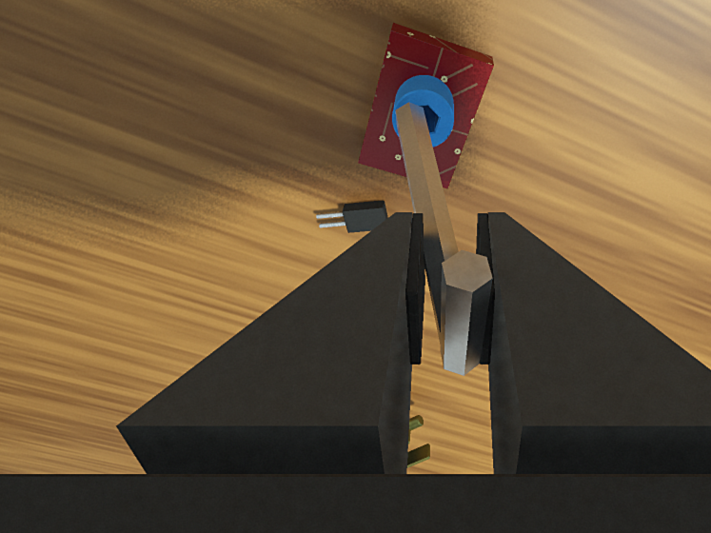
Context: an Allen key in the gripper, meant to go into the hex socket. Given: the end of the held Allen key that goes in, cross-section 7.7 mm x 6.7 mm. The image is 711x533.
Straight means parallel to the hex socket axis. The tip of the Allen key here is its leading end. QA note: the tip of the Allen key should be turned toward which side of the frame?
Right

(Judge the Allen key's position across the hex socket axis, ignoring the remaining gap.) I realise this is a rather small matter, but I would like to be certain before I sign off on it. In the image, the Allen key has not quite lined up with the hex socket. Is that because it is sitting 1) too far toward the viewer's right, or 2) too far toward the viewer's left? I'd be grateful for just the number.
2

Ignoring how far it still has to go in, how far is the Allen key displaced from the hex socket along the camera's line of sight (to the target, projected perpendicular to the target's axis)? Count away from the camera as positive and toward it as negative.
-1.7 mm

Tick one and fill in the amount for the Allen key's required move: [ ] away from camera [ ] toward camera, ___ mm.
Away from camera, 1.7 mm

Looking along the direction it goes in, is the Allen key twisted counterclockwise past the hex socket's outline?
Yes.

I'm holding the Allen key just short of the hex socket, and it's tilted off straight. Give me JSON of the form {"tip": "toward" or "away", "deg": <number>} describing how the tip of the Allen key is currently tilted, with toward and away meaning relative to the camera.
{"tip": "toward", "deg": 13}
